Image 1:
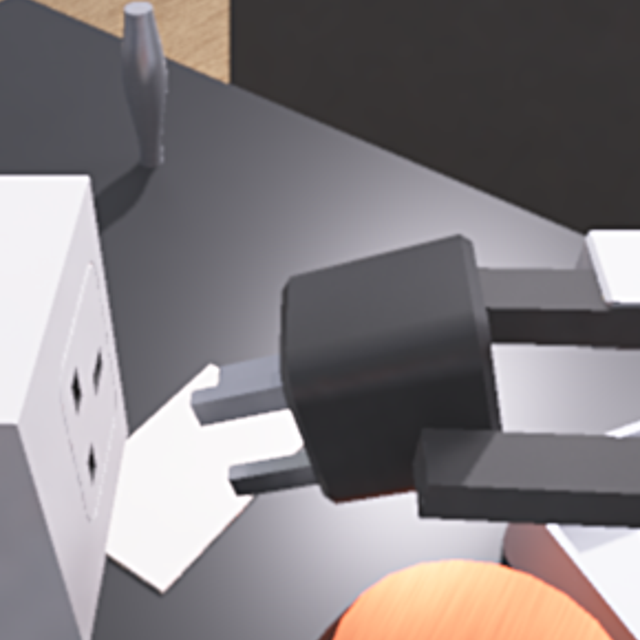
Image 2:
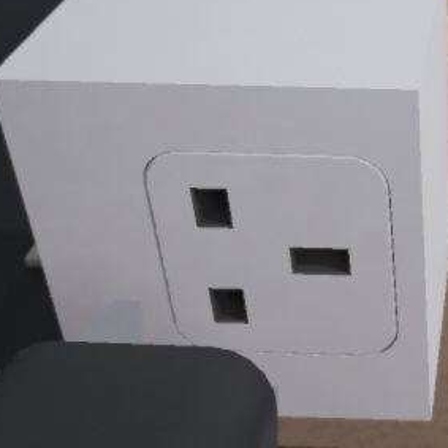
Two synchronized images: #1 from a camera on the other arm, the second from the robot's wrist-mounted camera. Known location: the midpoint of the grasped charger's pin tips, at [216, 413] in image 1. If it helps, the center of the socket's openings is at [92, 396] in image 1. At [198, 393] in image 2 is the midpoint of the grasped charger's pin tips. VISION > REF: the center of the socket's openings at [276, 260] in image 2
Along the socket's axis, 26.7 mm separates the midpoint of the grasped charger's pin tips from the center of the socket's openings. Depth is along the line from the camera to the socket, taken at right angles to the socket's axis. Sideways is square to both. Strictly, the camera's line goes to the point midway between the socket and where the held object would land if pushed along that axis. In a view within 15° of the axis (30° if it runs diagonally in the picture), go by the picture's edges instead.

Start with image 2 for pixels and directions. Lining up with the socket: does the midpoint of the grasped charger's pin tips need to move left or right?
right
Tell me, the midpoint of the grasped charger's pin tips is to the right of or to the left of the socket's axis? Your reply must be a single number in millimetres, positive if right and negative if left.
-4.2
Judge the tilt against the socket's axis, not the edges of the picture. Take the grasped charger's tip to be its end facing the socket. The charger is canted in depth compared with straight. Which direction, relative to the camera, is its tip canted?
Away from the camera
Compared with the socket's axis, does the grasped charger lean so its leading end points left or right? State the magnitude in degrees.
5.8 degrees right
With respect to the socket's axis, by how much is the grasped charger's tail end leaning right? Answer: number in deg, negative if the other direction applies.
-5.8
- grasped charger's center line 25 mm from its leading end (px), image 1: [337, 388]
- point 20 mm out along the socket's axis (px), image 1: [186, 399]
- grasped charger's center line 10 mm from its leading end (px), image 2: [171, 440]
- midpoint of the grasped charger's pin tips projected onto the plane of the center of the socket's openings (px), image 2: [250, 256]
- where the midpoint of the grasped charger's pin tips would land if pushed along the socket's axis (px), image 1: [88, 408]
